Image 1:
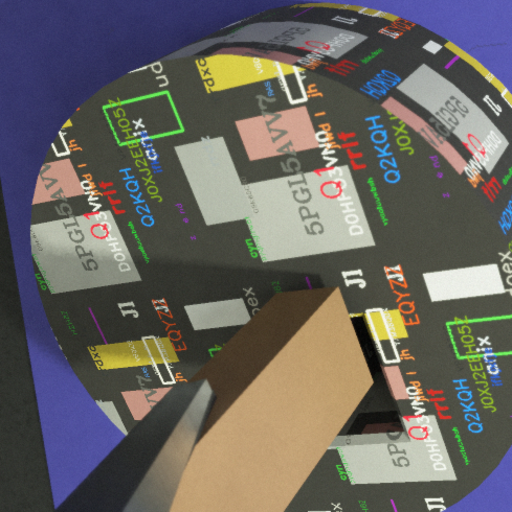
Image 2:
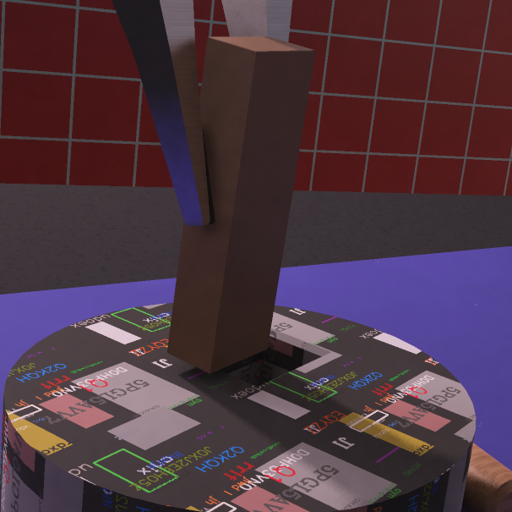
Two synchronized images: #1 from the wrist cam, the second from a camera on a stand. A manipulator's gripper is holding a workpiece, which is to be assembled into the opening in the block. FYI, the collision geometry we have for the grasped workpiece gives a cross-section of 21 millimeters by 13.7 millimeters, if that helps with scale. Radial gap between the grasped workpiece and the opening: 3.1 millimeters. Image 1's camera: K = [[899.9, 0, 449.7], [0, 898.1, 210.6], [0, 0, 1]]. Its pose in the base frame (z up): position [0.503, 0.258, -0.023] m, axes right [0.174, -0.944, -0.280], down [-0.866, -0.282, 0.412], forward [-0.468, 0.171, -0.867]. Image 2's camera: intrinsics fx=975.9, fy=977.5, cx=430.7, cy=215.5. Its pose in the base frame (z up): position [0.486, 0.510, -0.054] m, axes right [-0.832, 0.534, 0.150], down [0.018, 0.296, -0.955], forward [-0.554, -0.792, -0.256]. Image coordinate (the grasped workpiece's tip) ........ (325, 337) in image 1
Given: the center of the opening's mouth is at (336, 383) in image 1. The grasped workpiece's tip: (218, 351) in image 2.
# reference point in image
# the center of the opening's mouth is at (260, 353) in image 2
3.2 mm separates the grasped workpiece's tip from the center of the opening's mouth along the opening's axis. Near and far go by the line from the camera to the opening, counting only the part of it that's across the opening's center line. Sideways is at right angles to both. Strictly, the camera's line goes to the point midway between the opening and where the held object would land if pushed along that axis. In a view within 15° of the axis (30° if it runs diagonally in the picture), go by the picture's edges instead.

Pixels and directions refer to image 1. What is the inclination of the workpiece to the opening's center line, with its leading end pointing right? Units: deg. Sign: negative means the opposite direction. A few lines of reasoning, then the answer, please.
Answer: Leading end at (325, 337)
30 mm back along its center line: (242, 436)
If it were straight, that would be at (251, 436)
The difference has a component of 7.1 px left
At about 6.19 px/mm, that's 7.1 / 6.19 = 1.1 mm
Its rear end leans asin(1.1 / 30) = 2° that way, so its leading end points right
Answer: 2

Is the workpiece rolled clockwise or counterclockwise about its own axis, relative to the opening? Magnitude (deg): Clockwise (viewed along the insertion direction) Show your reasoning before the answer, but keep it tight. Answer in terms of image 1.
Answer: Across its leading end, its midline runs from (307, 289) to (343, 383)
Matched to the opening, that would run from (307, 289) to (343, 383)
So it's rolled about 0°
Answer: 0°

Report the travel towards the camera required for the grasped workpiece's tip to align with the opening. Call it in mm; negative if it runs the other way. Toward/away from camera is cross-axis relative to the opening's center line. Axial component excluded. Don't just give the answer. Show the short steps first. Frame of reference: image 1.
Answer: Image 1: leading end at (325, 337), opening at (336, 383)
Image 2: leading end at (218, 351), opening at (260, 353)
Let g be the gap along the axis, d the offset away from image 1's camera, and s the offset to the right in image 1
s ≈ -7.0 mm
In image 1 it looks -5.9 mm out along the axis: 0.68 g + 0.73 d + 0.02 s = -5.9
In image 2 it looks -10.3 mm across the axis (right is positive): 1.0 d - 0.08 s = -10.3
Solving: g = 3.2 mm, d = -10.9 mm
Answer: -10.9

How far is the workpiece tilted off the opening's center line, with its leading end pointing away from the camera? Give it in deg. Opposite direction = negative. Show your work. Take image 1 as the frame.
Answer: Leading end at (325, 337)
30 mm back along its center line: (242, 436)
If it were straight, that would be at (251, 436)
The difference has a component of 4.8 px farther from the camera
At about 4.33 px/mm, that's 4.8 / 4.33 = 1.1 mm
Its rear end leans asin(1.1 / 30) = 2° that way, so its leading end points closer to the camera
Answer: -2

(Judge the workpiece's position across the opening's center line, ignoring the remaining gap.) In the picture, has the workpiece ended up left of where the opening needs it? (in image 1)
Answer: Yes

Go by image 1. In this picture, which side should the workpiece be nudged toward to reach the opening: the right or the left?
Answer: It should be nudged toward the right.

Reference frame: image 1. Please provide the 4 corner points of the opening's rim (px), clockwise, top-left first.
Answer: (270, 330), (359, 319), (402, 436), (316, 441)

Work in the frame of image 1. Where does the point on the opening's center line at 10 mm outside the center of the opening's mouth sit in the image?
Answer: (316, 414)

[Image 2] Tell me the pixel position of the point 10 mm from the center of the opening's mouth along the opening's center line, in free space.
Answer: (265, 317)

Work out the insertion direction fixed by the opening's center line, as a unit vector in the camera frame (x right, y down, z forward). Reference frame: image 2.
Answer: [-0.15, 0.95, 0.26]

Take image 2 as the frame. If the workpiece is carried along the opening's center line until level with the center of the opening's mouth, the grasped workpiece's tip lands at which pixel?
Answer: (217, 363)

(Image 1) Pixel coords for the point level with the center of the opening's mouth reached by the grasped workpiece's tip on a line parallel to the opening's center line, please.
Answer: (332, 328)

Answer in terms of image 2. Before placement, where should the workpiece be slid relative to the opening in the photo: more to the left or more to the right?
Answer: It should be slid more to the right.

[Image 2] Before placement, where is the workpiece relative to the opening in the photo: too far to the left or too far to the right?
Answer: It's too far to the left.

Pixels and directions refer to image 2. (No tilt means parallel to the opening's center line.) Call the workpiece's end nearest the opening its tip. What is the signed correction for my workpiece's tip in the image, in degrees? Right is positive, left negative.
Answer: 2°

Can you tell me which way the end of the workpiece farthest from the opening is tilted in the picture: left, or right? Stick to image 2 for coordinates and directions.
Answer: Right
